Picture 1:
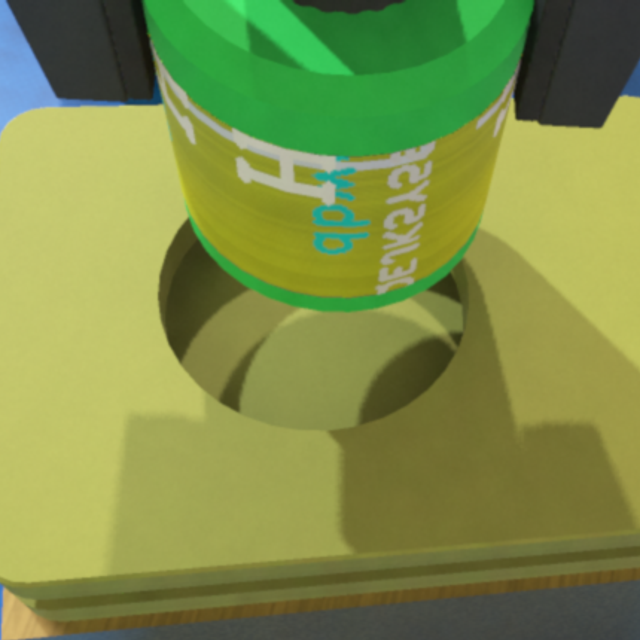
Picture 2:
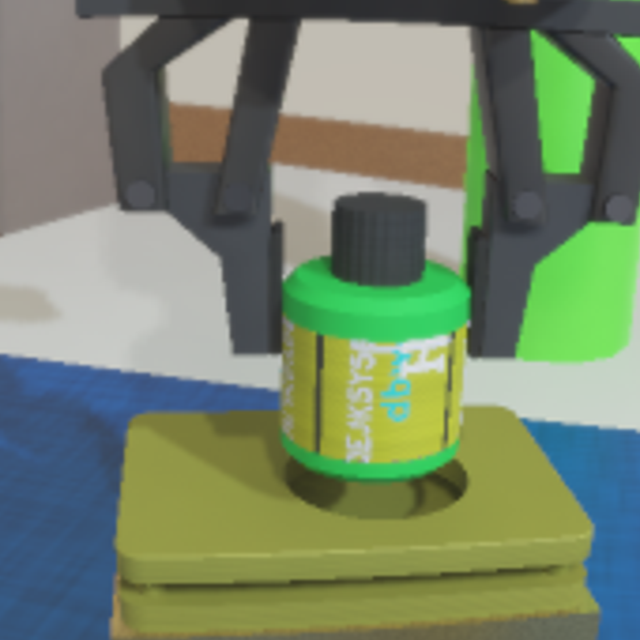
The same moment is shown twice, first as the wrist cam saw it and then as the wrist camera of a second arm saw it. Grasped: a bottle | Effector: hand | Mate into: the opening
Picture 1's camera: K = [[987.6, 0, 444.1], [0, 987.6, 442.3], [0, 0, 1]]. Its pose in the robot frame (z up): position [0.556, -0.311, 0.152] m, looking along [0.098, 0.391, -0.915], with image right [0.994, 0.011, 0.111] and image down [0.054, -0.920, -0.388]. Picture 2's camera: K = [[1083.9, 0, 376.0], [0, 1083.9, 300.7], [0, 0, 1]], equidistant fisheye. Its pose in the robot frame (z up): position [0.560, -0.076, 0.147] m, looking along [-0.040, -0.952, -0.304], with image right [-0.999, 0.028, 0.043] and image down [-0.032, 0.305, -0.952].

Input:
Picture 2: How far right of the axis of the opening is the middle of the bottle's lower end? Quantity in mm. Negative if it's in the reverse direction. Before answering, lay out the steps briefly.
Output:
Lower end at (369, 448), opening at (376, 474)
Gap along the axis ≈ 8.5 mm
Pushed straight in, it lands at (367, 491)
Its miss has a component of 8.0 px left
Scale that way ≈ 5.58 px/mm
Offset = 8.0 / 5.58 = 1.4 mm
=> -1.4
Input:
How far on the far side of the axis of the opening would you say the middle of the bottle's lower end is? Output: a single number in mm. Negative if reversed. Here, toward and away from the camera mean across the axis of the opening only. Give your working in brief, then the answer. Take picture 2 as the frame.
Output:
Picture 2: lower end at (369, 448), opening at (376, 474)
Picture 1: lower end at (336, 194), opening at (316, 289)
Let g be the gap along the axis, d the offset away from picture 2's camera, and s the offset to the right in picture 2
s ≈ -1.4 mm
In picture 2 it looks 4.6 mm out along the axis: 0.89 g + 0.45 d = 4.6
In picture 1 it looks 9.9 mm out along the axis: 0.52 g - 0.85 d + 0.1 s = 9.9
Solving: g = 8.5 mm, d = -6.6 mm
=> -6.6
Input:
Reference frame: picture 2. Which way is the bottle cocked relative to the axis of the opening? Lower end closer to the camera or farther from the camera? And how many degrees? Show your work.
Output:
If it were straight, the bottle would be seen about 65° from end-on
It's seen about 65° from end-on
Its rear end leans 65 - 65 = 0°
=> 0°
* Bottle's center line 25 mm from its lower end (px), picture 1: (339, 4)
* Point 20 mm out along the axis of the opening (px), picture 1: (314, 173)
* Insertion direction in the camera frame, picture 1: [-0.11, 0.39, 0.91]
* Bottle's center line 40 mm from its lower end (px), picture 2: (379, 222)
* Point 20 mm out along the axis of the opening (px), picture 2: (381, 372)
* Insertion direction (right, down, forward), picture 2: [-0.04, 0.95, 0.30]
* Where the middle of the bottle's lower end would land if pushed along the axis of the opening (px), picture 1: (335, 240)
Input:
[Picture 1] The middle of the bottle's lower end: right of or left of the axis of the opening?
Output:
Right
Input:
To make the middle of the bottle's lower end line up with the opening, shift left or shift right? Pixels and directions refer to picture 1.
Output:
Left
